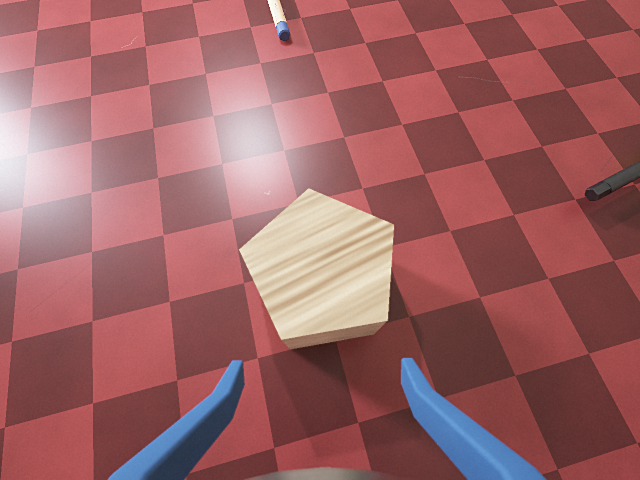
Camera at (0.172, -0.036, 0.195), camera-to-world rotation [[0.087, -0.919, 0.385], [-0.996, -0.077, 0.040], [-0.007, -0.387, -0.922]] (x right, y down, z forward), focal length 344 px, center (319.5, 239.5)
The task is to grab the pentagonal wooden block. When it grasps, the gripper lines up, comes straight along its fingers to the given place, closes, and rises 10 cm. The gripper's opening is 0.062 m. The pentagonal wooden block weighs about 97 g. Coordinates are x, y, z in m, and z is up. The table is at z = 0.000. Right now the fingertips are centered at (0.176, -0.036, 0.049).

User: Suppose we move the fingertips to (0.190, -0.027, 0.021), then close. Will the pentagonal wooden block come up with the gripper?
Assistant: No.

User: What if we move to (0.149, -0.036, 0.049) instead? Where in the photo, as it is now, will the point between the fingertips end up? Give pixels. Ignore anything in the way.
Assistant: (316, 450)

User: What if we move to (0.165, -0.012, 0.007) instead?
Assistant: (273, 394)
